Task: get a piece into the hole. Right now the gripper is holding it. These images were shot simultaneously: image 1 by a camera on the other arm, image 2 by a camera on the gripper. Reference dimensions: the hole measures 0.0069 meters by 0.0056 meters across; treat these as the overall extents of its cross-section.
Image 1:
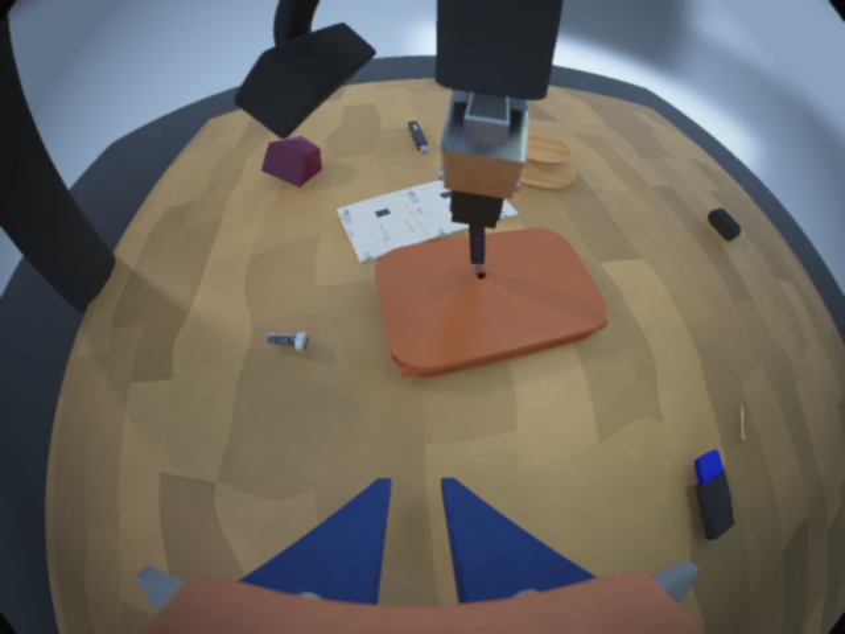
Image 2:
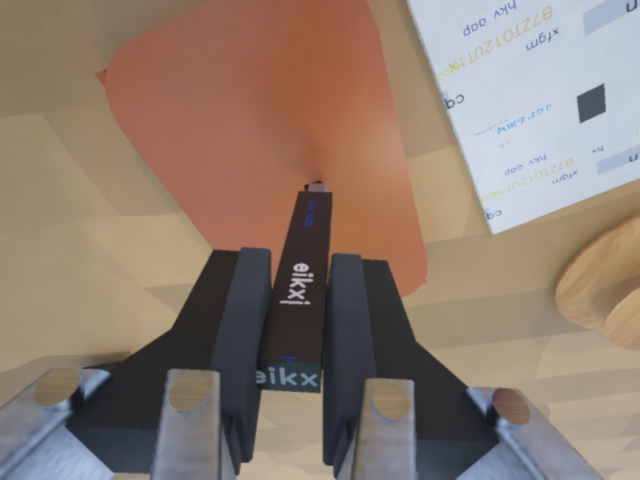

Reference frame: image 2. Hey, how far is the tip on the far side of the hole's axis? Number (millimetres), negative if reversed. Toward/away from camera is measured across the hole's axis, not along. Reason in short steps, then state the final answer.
Image 2: tip at (317, 188), hole at (314, 188)
Image 1: tip at (478, 269), hole at (480, 274)
Let g be the gap along the axis, d the offset away from image 2's camera, and s the offset to the right in image 2
s ≈ 1.3 mm
In image 2 it looks 0.0 mm out along the axis: 0.53 g + 0.85 d - 0.01 s = 0.0
In image 1 it looks -1.8 mm across the axis (right is positive): 0.99 d - 0.12 s = -1.8
Solving: g = 2.7 mm, d = -1.7 mm
Final answer: -1.7
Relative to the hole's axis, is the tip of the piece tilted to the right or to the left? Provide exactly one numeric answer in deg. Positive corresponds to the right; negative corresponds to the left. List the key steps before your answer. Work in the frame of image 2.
Tip at (317, 188)
50 mm back along its center line: (301, 290)
If it were straight, that would be at (315, 314)
The difference has a component of 14.4 px to the left
At about 4.81 px/mm, that's 14.4 / 4.81 = 3.0 mm
Its rear end leans asin(3.0 / 50) = 3° that way, so its tip points to the right
Final answer: 3
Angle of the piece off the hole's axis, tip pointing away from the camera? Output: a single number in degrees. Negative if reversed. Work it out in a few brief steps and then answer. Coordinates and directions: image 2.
If it were straight, the piece would be seen about 32° from end-on
It's seen about 25° from end-on
Its rear end leans 32 - 25 = 7° nearer to the camera, so its tip points further from the camera
Final answer: 7
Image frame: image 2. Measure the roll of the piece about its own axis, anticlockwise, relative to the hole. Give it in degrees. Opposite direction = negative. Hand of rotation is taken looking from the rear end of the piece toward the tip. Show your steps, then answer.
Across its tip, its midline runs from (308, 187) to (327, 188)
Matched to the hole, that would run from (309, 190) to (326, 185)
So it's rolled about 20° clockwise
Final answer: -20
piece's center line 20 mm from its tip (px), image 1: (477, 244)
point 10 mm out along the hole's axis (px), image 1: (482, 262)
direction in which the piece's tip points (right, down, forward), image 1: [0.15, 0.50, 0.85]
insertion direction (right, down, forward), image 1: [0.00, 0.54, 0.84]
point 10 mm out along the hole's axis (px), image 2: (313, 205)
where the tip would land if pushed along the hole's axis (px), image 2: (318, 183)
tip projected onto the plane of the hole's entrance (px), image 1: (477, 272)
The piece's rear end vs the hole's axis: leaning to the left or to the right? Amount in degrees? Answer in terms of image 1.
7° left
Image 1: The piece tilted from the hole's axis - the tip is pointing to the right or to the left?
right
